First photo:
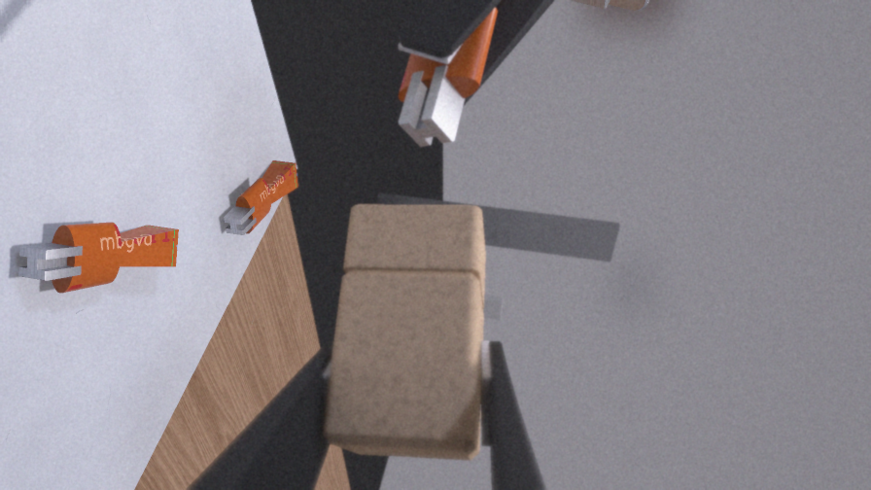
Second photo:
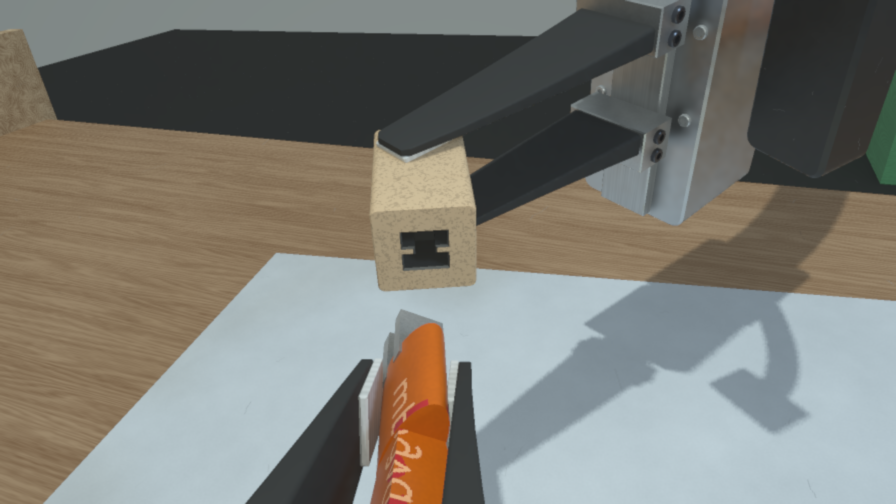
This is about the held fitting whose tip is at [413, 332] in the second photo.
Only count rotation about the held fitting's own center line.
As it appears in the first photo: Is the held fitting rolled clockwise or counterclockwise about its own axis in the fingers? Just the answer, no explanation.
Counterclockwise

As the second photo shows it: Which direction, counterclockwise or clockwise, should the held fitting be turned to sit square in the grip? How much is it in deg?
Counterclockwise, 24°
